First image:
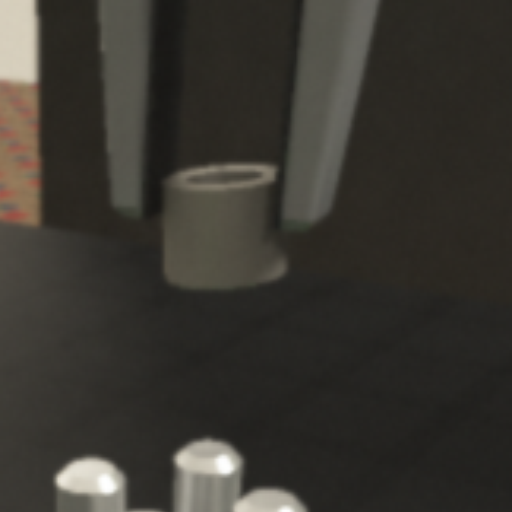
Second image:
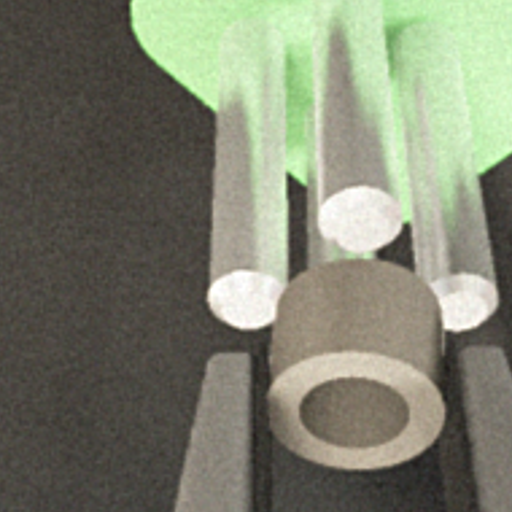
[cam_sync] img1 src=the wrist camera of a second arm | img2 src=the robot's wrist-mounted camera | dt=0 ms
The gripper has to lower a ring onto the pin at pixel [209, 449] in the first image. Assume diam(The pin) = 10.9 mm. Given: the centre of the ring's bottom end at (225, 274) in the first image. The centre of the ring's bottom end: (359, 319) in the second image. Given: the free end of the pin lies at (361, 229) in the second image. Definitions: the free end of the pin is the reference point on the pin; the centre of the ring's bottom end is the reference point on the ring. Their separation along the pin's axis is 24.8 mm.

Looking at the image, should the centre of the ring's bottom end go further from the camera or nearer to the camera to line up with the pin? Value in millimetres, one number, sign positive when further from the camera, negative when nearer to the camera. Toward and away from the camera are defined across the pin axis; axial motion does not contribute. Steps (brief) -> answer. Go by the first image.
The first image: leading end at (225, 274), pin at (209, 449)
The second image: leading end at (359, 319), pin at (361, 229)
Let g be the gap along the axis, d the offset away from the first image's camera, and s the offset to the right in the first image
s ≈ 0.7 mm
In the first image it looks 26.4 mm out along the axis: 0.93 g + 0.37 d = 26.4
In the second image it looks 9.8 mm out along the axis: 0.67 g - 0.73 d - 0.14 s = 9.8
Solving: g = 24.7 mm, d = 9.2 mm
Answer: -9.2

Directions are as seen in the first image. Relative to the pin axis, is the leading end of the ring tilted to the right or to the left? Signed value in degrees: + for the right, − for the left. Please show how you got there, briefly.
Leading end at (225, 274)
10 mm back along its center line: (224, 205)
If it were straight, that would be at (229, 205)
The difference has a component of 5.1 px to the left
At about 6.59 px/mm, that's 5.1 / 6.59 = 0.8 mm
Its rear end leans asin(0.8 / 10) = 5° that way, so its leading end points to the right
Answer: 5

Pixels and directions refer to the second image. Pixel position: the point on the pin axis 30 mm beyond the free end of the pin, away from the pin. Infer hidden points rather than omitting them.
(373, 405)

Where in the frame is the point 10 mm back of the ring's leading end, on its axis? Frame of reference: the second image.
(355, 386)

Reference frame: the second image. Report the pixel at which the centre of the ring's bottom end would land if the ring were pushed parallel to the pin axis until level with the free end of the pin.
(350, 175)

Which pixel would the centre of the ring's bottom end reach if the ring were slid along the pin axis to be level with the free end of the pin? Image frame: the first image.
(215, 429)
